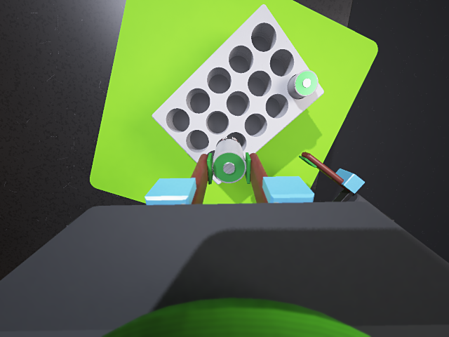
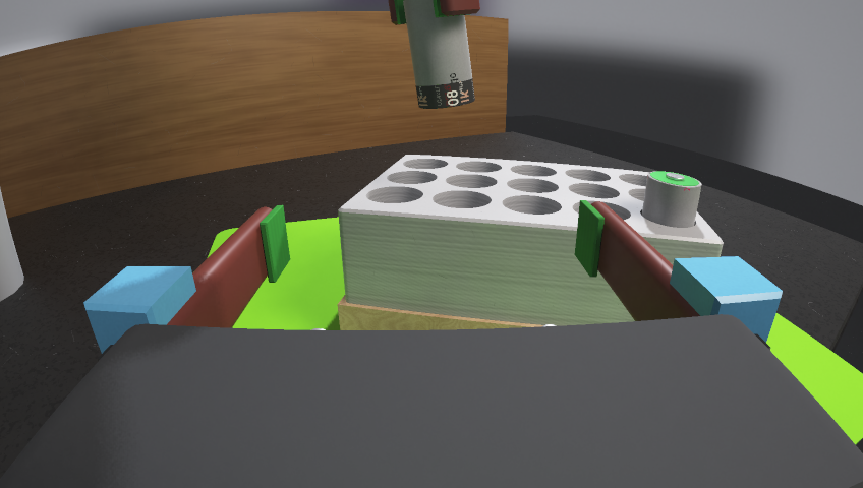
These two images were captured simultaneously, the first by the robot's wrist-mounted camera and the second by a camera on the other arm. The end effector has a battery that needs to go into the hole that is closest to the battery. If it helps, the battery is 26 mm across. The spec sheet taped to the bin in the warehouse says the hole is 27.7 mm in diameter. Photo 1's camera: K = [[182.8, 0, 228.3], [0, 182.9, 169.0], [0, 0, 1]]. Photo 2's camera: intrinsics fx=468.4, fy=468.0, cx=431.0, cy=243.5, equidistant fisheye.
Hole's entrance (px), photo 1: x=235, y=143
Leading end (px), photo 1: x=228, y=149
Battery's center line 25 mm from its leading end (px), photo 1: x=228, y=157
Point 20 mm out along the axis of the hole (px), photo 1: x=237, y=145
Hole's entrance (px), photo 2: x=461, y=198
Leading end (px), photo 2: x=446, y=103
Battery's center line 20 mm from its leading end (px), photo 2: x=441, y=60
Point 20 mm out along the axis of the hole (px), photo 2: x=462, y=157
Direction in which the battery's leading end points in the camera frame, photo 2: [0.14, 0.89, 0.43]
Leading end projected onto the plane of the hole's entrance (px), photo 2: x=446, y=193
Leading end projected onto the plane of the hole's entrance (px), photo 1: x=226, y=144
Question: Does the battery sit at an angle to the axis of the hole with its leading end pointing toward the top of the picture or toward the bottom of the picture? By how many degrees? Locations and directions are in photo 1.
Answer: 8° up
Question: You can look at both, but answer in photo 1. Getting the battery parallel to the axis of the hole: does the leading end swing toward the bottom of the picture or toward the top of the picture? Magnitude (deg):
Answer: 8° down
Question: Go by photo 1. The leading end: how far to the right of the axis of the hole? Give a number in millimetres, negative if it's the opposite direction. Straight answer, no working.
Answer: -10.6
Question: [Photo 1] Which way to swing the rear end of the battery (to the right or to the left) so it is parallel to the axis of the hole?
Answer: Right
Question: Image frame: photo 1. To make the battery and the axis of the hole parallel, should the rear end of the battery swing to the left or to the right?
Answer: Right
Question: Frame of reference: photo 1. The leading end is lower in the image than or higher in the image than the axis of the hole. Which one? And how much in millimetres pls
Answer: 1.2 mm lower
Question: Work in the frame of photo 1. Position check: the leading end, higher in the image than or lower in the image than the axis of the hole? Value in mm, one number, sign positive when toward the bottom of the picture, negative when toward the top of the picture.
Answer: 1.2
